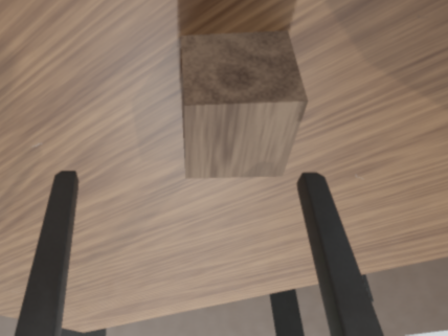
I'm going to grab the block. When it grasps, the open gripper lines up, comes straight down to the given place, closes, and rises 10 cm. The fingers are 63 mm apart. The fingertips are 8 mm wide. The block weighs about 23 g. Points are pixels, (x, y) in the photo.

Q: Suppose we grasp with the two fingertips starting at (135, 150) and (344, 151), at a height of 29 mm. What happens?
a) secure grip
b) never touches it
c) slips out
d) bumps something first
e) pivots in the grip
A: b
